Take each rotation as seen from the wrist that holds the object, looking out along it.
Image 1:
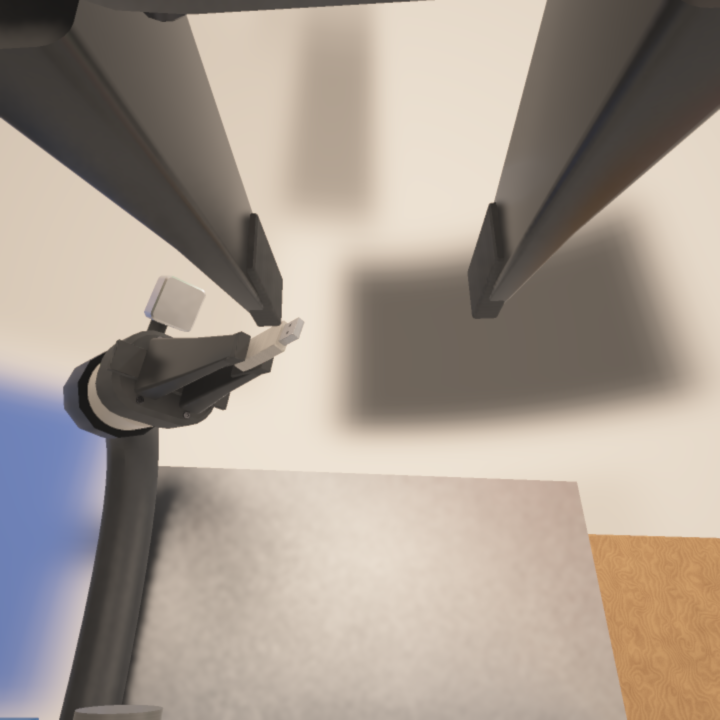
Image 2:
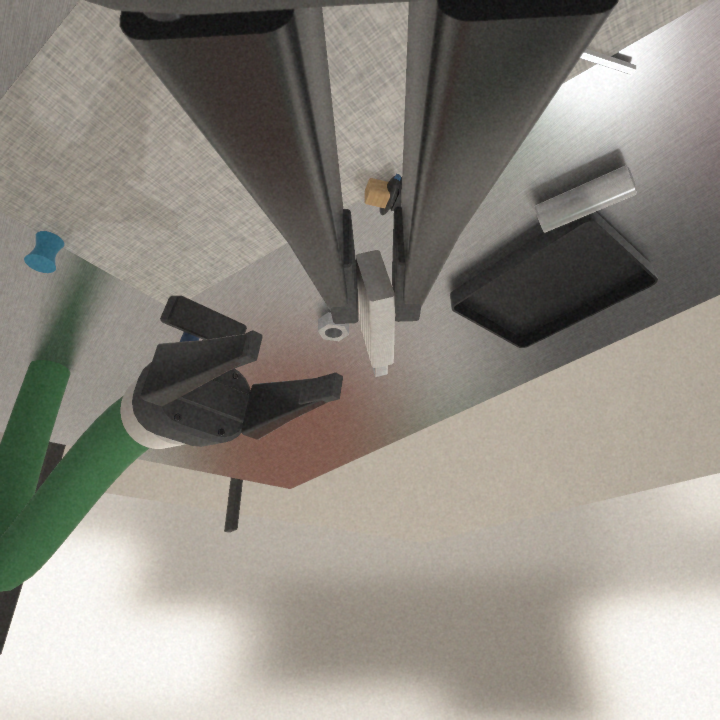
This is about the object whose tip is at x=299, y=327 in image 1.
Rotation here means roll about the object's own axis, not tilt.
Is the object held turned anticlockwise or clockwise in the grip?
Anticlockwise
